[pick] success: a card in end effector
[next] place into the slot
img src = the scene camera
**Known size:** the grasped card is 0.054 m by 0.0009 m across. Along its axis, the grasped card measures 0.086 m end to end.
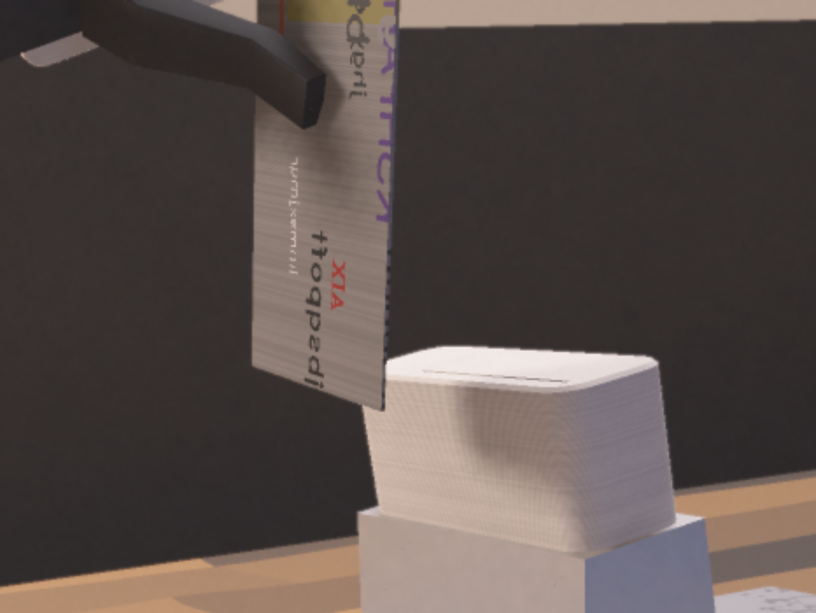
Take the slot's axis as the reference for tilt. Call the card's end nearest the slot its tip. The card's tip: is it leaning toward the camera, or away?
away
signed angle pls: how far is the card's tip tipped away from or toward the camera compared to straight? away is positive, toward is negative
+2°
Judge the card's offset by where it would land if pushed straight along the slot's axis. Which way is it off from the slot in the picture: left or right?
Left
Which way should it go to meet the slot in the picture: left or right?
Right
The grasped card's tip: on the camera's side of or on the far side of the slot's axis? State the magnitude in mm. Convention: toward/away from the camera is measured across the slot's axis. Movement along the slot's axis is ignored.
camera's side, 15.7 mm
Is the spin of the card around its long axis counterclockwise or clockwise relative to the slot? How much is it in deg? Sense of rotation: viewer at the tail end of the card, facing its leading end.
0°
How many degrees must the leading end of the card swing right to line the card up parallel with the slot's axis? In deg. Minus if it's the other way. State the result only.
+11
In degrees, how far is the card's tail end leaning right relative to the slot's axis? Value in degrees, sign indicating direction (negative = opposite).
+11
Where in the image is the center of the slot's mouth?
[490, 376]
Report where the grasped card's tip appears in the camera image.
[314, 387]
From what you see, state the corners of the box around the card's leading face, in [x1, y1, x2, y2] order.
[254, 366, 381, 411]
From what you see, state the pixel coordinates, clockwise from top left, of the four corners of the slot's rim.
[422, 371], [426, 370], [567, 380], [562, 382]
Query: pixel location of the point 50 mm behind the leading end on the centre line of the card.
[320, 151]
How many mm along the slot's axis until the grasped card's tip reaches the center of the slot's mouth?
7.0 mm
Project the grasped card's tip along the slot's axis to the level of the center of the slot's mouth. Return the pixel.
[320, 419]
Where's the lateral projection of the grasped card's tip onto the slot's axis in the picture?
[486, 345]
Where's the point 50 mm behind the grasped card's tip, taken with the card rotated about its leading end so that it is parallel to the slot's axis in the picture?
[274, 155]
